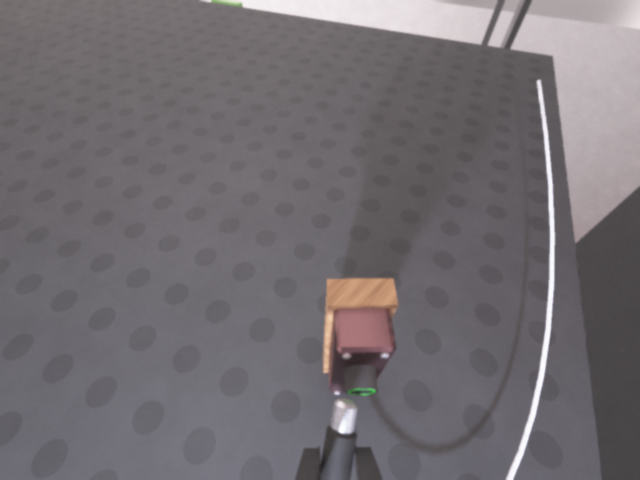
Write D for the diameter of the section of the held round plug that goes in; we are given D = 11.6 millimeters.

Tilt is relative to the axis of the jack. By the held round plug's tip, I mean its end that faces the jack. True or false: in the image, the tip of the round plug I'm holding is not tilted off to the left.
True

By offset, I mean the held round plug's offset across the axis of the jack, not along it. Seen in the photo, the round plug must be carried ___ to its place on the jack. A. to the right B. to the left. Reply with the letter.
A

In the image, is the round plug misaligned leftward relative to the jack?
Yes

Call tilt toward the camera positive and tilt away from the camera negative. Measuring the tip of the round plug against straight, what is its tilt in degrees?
+24.9°

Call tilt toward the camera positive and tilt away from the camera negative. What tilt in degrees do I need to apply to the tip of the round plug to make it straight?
-24.9°
